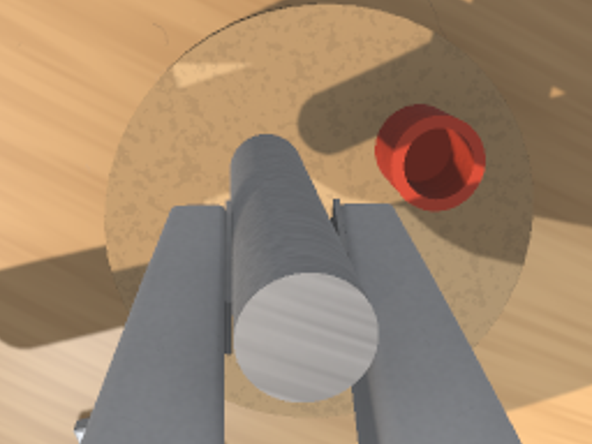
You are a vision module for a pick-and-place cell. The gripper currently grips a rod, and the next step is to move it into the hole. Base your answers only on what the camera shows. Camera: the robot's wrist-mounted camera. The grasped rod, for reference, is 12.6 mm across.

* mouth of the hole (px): [439, 163]
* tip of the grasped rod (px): [266, 169]
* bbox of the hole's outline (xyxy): [403, 127, 473, 199]
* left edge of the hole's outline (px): [403, 165]
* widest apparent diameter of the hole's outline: 73 px
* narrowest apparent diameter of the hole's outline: 68 px
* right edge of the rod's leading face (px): [302, 168]
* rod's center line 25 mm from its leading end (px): [274, 204]
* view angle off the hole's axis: 19°
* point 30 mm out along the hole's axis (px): [492, 204]
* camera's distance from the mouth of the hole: 14.5 cm
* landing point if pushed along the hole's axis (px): [266, 169]
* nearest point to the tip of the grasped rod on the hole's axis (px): [439, 164]
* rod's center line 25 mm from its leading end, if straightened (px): [274, 204]

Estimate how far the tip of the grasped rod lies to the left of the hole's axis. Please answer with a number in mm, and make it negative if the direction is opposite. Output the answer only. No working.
30.9

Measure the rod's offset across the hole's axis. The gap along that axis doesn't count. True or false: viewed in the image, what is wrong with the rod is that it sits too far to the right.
False

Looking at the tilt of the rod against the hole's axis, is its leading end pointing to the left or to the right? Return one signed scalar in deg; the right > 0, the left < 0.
0

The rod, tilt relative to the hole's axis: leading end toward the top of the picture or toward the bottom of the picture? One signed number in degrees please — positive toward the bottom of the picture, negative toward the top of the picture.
0

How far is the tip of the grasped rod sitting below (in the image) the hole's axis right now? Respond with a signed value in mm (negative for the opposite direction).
0.3
